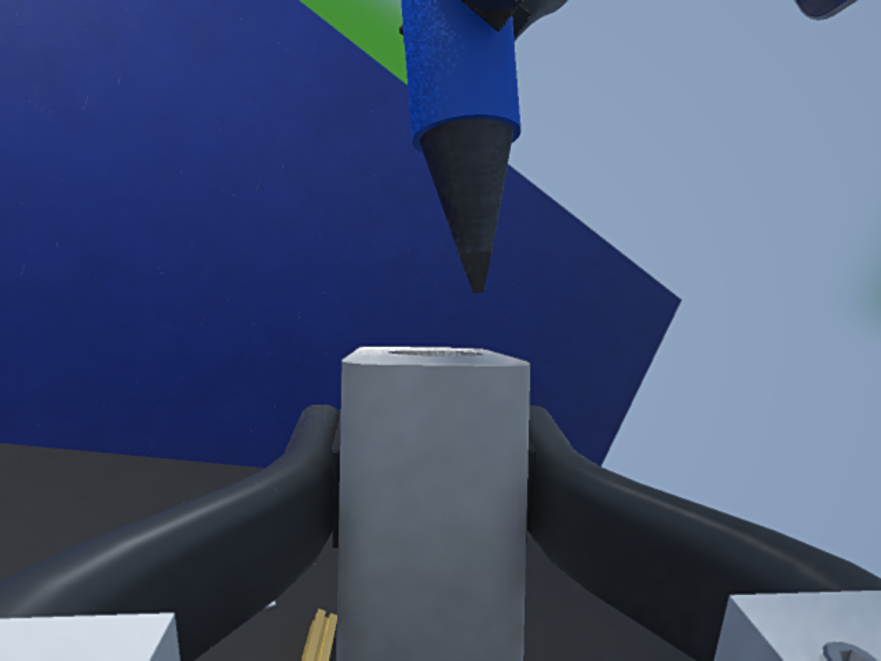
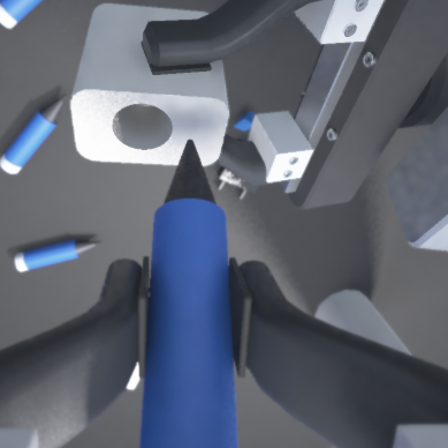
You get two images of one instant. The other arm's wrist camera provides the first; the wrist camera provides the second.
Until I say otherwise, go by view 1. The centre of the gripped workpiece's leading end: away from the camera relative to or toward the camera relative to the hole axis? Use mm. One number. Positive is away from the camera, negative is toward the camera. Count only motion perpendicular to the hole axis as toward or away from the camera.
-13.4
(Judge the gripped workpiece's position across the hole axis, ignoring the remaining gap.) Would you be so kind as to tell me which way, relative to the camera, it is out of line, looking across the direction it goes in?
Toward the camera
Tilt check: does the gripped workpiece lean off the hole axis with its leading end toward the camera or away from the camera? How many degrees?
0°
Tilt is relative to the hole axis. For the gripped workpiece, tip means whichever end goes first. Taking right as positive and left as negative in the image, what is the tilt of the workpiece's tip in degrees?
6°
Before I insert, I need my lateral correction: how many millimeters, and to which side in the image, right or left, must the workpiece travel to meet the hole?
7.6 mm, left
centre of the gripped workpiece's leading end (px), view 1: (478, 292)
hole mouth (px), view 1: (435, 352)
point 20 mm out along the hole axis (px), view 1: (437, 251)
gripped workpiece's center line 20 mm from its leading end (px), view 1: (469, 174)
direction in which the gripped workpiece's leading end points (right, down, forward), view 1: [0.08, 1.00, 0.00]
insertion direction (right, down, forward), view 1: [-0.02, 1.00, 0.01]
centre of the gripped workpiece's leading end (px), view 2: (190, 141)
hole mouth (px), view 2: (142, 128)
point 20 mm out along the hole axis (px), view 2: (139, 174)
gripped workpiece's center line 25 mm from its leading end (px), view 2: (189, 214)
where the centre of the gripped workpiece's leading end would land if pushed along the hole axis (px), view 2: (189, 116)
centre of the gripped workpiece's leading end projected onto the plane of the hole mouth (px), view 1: (476, 358)
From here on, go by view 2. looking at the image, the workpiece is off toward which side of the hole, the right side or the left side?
the right side
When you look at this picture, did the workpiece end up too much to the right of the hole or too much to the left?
right
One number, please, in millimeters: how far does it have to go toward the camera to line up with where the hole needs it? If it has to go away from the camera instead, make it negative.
-5.1 mm
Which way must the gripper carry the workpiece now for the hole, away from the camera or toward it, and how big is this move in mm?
Away from the camera, 5.1 mm.
